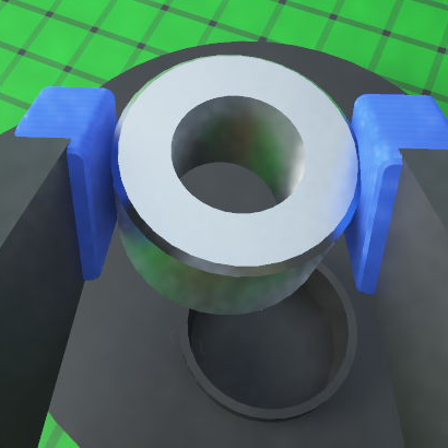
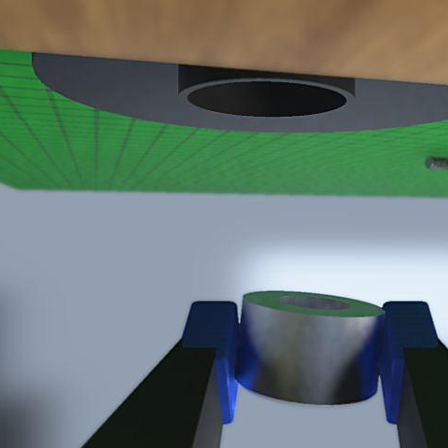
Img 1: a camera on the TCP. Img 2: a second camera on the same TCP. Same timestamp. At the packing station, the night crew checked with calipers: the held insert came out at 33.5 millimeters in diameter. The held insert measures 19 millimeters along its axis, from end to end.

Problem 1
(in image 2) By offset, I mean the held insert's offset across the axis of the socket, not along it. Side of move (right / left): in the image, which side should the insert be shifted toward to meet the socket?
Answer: Left

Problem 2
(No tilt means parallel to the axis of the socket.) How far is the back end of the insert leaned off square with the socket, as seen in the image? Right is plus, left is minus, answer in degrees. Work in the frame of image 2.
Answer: -6°

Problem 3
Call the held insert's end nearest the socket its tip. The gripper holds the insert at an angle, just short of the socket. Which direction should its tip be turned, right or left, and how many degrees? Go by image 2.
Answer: Left, 6 degrees

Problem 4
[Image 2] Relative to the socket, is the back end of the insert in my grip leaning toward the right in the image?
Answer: No

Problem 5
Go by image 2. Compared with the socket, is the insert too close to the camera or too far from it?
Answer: Too far

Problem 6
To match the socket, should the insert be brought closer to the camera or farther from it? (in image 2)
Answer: Closer

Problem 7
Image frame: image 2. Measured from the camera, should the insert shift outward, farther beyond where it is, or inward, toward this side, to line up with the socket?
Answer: Inward
